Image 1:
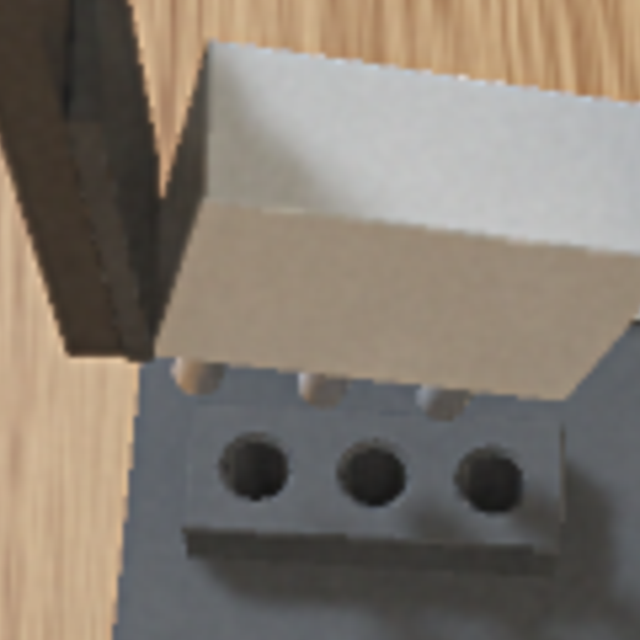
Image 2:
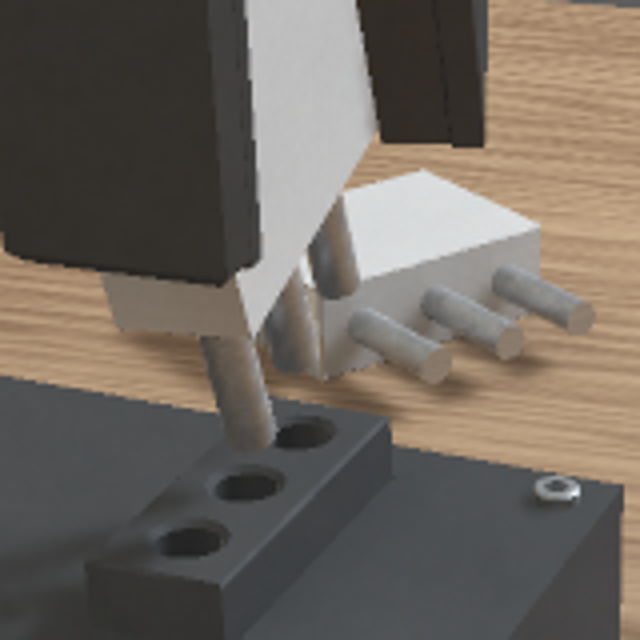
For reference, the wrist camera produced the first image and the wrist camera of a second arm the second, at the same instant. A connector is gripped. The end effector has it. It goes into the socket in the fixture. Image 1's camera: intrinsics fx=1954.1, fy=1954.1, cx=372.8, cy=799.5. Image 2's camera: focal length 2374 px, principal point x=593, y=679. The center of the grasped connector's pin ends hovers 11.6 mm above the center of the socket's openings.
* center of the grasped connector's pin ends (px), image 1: x=321, y=386
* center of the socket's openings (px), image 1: x=375, y=474
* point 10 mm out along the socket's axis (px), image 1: x=375, y=431
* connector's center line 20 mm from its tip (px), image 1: x=372, y=294
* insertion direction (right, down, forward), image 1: [0.00, 0.26, 0.97]
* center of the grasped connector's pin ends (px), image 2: x=296, y=358
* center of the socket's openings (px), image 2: x=245, y=482
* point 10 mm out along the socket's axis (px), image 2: x=238, y=390
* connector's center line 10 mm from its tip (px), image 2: x=275, y=274
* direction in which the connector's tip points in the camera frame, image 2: [0.11, 0.70, 0.70]
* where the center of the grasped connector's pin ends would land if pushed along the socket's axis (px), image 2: x=302, y=465
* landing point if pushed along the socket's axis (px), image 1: x=324, y=438

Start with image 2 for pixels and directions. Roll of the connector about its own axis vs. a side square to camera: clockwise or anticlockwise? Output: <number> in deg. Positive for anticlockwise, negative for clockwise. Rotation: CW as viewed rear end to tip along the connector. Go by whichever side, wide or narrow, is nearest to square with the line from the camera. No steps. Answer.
-29

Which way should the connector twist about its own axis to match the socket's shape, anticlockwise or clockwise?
clockwise

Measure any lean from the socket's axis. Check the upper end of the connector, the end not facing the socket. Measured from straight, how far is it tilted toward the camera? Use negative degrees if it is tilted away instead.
12°

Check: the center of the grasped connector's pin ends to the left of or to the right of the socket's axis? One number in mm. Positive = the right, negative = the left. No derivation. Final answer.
5.7

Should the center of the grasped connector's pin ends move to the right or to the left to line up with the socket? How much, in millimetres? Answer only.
left, 5.7 mm

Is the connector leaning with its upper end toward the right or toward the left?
Its upper end is leaning toward the left.

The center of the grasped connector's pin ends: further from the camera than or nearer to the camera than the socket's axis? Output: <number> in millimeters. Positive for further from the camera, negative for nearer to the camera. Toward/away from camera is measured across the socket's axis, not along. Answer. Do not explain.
3.1

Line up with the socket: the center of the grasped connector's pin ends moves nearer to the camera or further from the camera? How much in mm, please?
nearer, 3.1 mm
